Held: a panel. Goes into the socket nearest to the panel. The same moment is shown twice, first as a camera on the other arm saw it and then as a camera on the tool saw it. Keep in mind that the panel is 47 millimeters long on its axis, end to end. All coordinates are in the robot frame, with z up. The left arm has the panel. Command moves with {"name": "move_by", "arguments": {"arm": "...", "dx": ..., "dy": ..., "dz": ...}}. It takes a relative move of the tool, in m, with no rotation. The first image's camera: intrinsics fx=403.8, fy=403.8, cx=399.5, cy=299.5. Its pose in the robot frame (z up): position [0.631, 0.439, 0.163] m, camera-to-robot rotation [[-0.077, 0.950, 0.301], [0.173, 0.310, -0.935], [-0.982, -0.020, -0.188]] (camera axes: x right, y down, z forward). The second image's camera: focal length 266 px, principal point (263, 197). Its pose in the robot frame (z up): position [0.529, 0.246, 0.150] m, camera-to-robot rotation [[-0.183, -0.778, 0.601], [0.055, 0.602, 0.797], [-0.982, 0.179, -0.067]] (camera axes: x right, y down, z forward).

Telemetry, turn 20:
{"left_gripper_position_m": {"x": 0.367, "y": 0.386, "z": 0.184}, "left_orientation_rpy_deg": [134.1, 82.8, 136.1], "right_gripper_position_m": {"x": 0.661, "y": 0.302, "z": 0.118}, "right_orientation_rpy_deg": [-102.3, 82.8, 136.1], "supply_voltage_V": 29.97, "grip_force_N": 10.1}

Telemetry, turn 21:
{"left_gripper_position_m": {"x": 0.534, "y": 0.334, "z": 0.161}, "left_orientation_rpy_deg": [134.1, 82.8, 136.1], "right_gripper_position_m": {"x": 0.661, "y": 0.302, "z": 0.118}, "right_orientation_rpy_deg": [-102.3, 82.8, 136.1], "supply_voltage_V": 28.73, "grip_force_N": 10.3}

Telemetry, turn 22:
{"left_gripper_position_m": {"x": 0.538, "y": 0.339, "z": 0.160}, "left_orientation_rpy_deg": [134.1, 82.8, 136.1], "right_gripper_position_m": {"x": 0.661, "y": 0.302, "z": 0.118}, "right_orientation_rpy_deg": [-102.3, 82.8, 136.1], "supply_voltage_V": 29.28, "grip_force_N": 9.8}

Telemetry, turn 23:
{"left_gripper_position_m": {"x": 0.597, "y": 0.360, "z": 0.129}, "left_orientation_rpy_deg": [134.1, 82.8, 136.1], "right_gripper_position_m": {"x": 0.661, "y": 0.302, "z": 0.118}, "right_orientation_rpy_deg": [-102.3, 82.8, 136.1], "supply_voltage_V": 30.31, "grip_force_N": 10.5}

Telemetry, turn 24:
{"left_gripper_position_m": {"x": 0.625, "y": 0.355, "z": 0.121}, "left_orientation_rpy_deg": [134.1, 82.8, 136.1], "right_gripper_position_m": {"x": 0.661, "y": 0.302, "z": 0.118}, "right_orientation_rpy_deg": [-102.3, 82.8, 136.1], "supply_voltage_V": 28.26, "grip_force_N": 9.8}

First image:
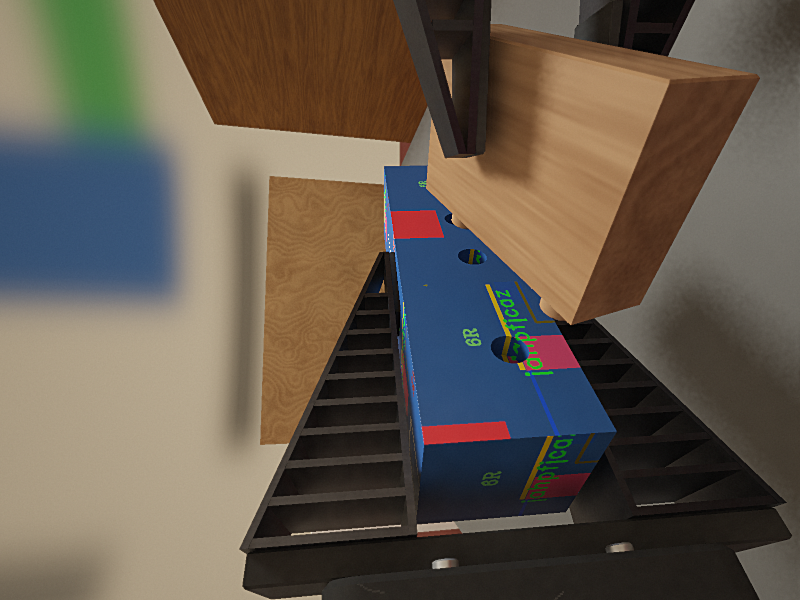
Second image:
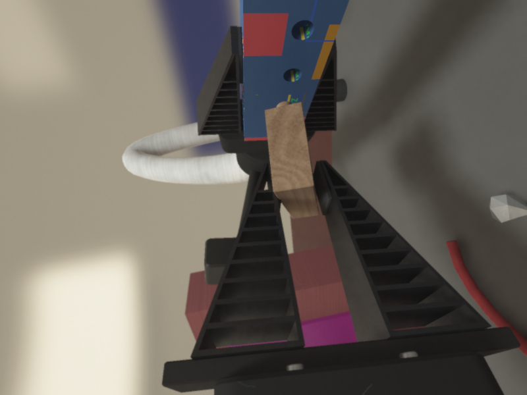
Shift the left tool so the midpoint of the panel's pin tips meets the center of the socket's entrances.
{"name": "move_by", "arguments": {"arm": "left", "dx": 0.012, "dy": -0.008, "dz": -0.001}}
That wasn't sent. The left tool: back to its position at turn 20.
{"name": "move_by", "arguments": {"arm": "left", "dx": -0.258, "dy": 0.031, "dz": 0.063}}
